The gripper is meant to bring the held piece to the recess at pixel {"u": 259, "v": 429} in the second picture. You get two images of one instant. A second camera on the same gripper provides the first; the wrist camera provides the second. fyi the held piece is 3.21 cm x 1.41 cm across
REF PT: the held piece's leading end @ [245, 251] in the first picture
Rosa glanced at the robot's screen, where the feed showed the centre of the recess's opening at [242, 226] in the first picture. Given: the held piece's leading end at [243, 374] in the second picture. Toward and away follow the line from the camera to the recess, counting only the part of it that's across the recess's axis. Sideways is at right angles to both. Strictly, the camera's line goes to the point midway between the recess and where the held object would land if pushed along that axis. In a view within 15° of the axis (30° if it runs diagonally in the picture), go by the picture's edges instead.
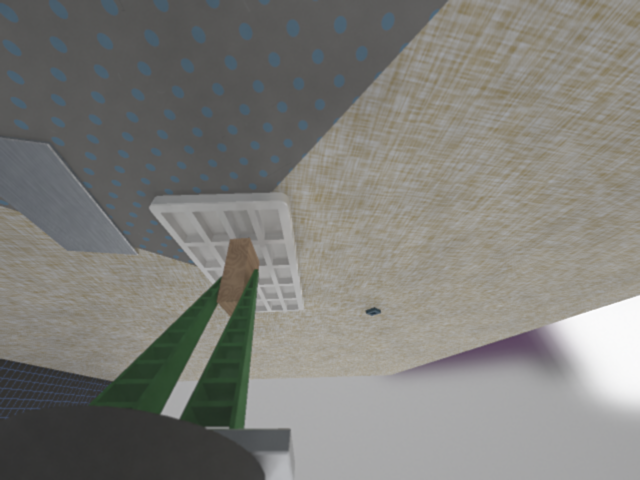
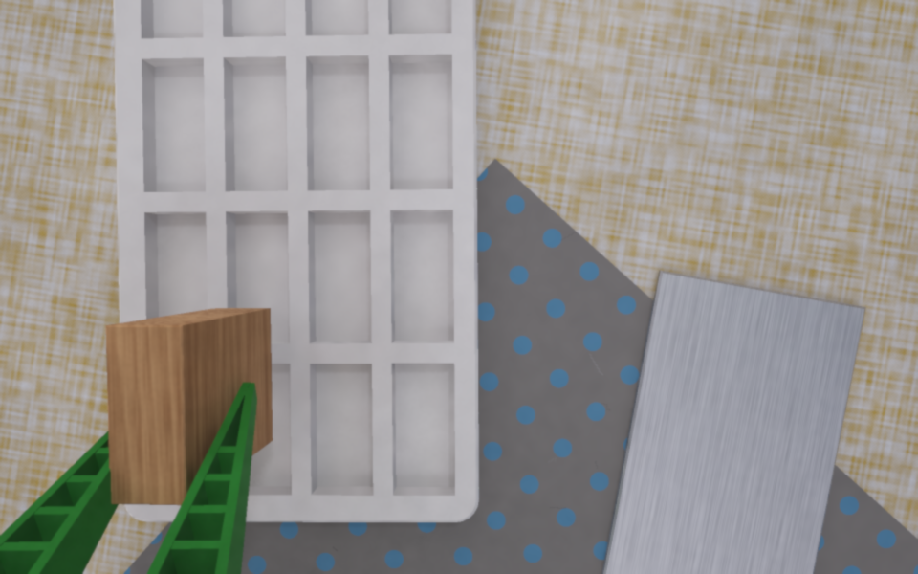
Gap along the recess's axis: 10.9 mm
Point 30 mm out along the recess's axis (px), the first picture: [234, 261]
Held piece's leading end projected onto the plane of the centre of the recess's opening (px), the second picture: [257, 368]

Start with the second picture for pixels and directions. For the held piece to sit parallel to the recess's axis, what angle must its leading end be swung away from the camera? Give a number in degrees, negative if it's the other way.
2.5

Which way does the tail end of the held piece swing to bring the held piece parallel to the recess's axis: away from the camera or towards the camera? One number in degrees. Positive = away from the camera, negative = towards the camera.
-2.5
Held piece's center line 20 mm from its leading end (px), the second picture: [209, 388]
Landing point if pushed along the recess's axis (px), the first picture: [248, 239]
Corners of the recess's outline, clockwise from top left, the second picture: [228, 363], [289, 363], [291, 495], [230, 495]
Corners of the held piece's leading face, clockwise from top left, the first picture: [229, 238], [250, 237], [259, 261], [242, 262]
